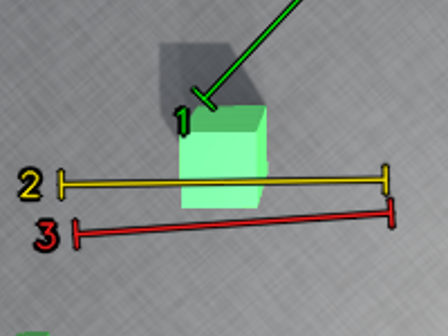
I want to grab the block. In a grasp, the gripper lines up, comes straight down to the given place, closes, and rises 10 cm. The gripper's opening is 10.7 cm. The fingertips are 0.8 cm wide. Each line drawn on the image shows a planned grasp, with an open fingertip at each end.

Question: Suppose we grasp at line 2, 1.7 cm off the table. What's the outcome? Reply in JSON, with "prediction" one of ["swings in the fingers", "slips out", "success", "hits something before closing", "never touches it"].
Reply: {"prediction": "success"}
